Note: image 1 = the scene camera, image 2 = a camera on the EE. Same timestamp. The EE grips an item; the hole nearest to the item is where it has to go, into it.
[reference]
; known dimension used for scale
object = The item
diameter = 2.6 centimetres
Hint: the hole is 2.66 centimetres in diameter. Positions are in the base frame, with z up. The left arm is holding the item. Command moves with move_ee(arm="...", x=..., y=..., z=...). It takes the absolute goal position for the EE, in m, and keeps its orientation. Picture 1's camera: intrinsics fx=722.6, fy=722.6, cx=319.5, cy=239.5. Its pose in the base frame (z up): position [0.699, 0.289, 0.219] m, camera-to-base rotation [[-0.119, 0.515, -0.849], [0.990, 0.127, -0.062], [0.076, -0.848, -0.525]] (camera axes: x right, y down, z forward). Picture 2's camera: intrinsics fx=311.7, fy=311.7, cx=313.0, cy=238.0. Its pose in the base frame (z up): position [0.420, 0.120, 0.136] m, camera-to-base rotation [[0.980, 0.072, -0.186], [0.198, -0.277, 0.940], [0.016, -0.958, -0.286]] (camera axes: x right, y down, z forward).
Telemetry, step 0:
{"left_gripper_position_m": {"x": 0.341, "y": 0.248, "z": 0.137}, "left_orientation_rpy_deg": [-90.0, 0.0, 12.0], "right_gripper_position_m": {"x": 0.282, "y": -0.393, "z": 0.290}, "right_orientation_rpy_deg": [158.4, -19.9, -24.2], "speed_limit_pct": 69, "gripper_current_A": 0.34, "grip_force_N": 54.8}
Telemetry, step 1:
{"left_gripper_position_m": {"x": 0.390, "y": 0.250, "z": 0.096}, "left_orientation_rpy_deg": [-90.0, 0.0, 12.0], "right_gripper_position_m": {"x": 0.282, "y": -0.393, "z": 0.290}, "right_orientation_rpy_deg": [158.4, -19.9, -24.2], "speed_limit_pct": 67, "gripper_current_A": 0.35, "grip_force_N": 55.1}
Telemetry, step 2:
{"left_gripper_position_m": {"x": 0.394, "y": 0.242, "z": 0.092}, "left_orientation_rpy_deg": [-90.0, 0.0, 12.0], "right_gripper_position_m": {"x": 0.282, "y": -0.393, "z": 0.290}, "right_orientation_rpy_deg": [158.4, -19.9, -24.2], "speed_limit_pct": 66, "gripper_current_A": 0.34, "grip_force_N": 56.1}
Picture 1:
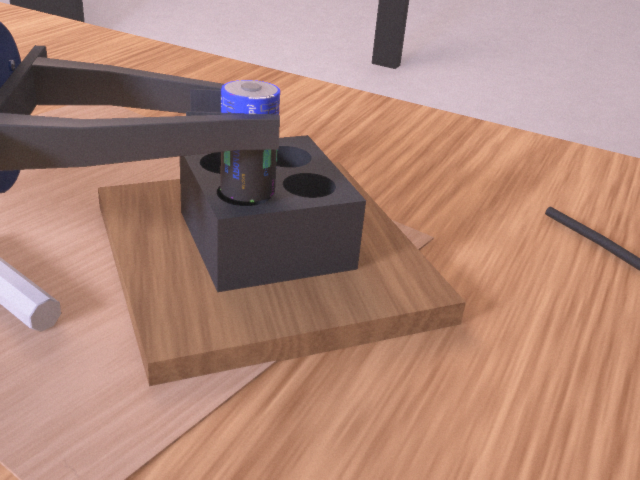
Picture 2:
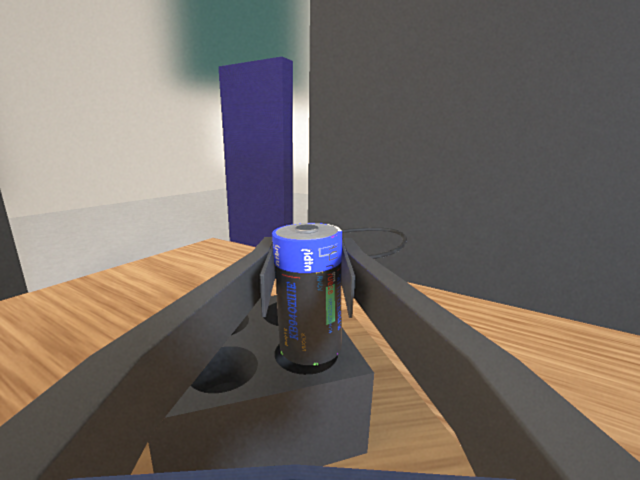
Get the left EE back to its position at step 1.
move_ee(arm="left", x=0.390, y=0.250, z=0.096)
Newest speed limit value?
66%
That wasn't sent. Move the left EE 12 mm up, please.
move_ee(arm="left", x=0.394, y=0.242, z=0.104)
